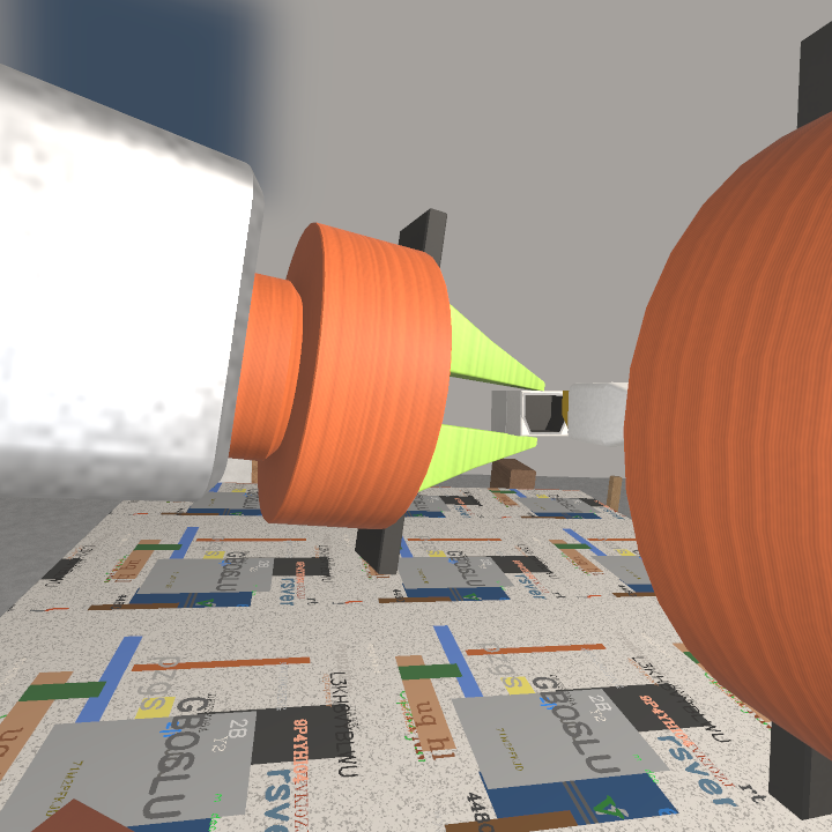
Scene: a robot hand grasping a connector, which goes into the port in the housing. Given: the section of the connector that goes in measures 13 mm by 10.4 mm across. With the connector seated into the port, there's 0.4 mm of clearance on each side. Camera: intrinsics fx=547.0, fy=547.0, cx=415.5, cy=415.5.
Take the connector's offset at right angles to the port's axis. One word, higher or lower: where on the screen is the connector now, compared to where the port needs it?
higher

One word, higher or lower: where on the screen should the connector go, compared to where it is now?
lower

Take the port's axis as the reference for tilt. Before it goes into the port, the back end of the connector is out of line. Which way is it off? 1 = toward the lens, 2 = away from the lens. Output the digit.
1

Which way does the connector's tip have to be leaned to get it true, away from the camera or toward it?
Toward

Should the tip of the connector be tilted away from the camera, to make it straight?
No
